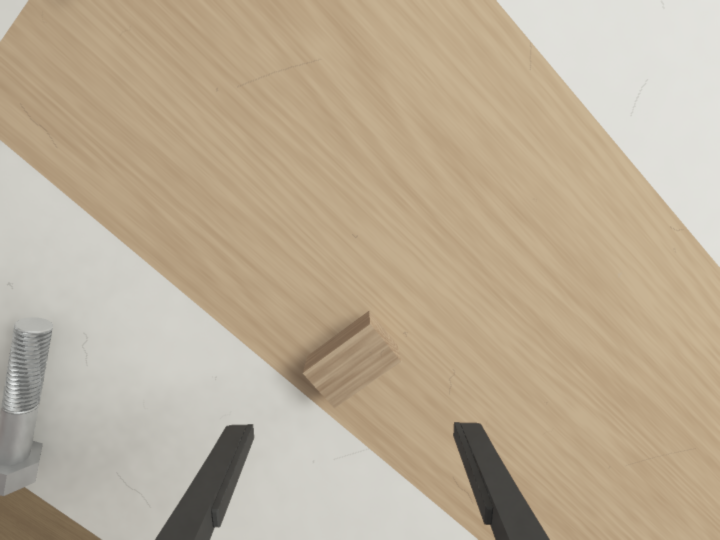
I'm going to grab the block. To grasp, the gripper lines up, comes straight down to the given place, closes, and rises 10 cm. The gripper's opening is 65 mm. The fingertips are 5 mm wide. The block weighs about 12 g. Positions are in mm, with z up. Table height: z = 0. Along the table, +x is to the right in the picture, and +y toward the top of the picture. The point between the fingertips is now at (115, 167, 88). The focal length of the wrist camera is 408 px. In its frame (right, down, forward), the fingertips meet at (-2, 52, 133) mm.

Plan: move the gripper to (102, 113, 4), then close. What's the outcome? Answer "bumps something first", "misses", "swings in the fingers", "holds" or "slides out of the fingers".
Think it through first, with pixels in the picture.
Open fingertips: (272, 419) and (389, 418)
Their height above the table: 4 mm
Way in: clear.
Between the pads: nothing. They close 14 mm to the side of it.
Answer: misses

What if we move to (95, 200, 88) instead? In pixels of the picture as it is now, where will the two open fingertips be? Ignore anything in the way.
(182, 334) and (393, 332)

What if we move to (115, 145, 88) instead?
(258, 486) and (449, 484)

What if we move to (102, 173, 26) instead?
(258, 336) and (396, 334)

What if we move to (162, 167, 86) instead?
(394, 424) and (589, 423)

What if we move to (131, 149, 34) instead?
(318, 389) and (457, 388)

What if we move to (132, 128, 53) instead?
(318, 456) and (468, 455)

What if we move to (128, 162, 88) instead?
(292, 442) and (489, 440)
